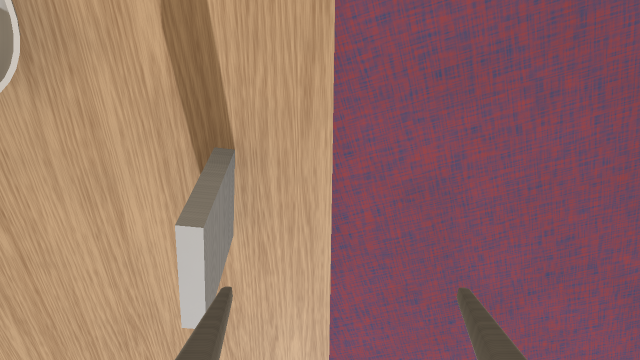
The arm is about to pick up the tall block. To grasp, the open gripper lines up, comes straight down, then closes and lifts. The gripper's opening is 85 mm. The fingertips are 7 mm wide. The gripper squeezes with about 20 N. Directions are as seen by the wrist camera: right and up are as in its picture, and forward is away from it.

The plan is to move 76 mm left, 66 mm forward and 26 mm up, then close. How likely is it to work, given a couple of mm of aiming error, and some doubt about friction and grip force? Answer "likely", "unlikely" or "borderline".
likely
